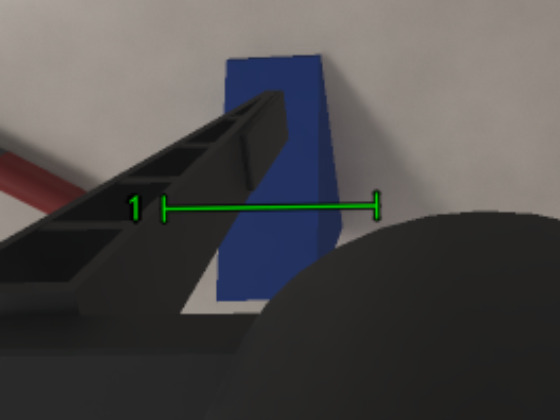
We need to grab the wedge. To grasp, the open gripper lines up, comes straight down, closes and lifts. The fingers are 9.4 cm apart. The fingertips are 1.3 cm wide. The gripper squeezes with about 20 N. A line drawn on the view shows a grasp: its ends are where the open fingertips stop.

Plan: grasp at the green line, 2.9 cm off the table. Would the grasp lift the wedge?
Yes
